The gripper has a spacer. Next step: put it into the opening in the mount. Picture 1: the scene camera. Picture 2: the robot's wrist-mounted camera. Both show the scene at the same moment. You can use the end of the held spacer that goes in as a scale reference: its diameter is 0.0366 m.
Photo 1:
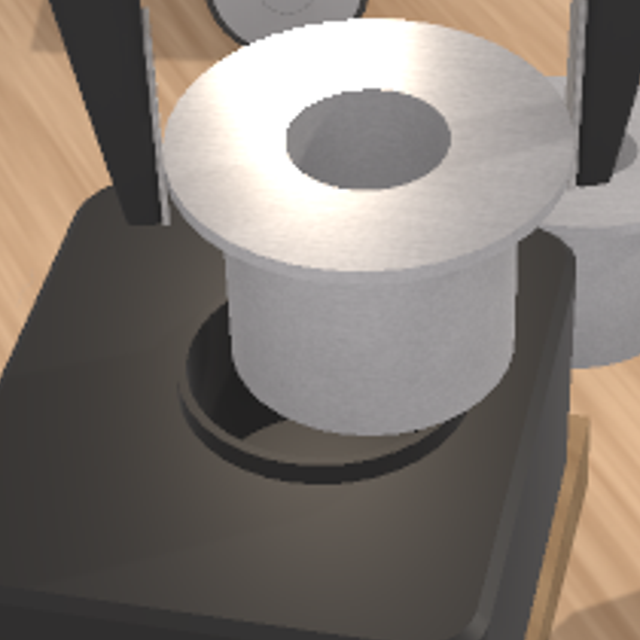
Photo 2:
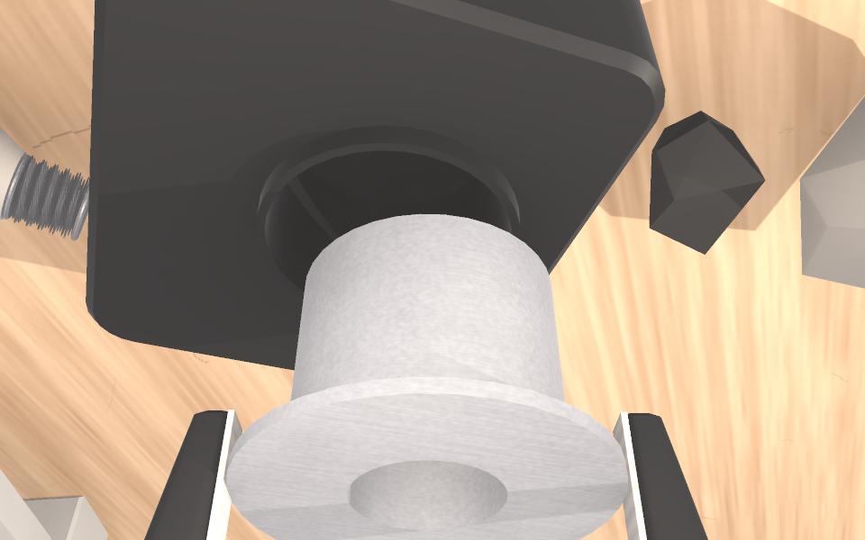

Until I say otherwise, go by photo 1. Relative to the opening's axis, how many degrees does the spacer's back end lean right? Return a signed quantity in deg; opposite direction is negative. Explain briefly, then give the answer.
Leading end at (372, 338)
30 mm back along its center line: (367, 148)
If it were straight, that would be at (367, 148)
The difference has a component of 0.0 px left
At about 8.32 px/mm, that's 0.0 / 8.32 = 0.0 mm
Its back end leans asin(0.0 / 30) = 0° that way
=> 0

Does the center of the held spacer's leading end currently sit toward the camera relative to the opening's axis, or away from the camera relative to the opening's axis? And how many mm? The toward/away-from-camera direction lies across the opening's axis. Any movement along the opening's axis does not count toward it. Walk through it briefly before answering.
Photo 1: leading end at (372, 338), opening at (325, 361)
Photo 2: leading end at (428, 298), opening at (388, 242)
Let g be the gap along the axis, d the offset away from photo 1's camera, and s the offset to the right in photo 1
s ≈ 6.3 mm
In photo 1 it looks 2.7 mm out along the axis: 0.75 g + 0.66 d - 0.01 s = 2.7
In photo 2 it looks 8.1 mm out along the axis: 0.75 g - 0.67 d + 0.01 s = 8.1
Solving: g = 7.2 mm, d = -4.0 mm
=> 4.0 mm toward
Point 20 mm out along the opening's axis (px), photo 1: (319, 241)
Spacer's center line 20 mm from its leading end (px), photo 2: (427, 417)
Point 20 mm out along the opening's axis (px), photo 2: (383, 353)
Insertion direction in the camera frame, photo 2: [0.00, -0.77, 0.64]
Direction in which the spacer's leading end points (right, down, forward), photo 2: [0.00, -0.77, 0.64]
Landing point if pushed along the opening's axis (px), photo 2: (428, 262)
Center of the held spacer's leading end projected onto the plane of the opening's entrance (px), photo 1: (373, 379)
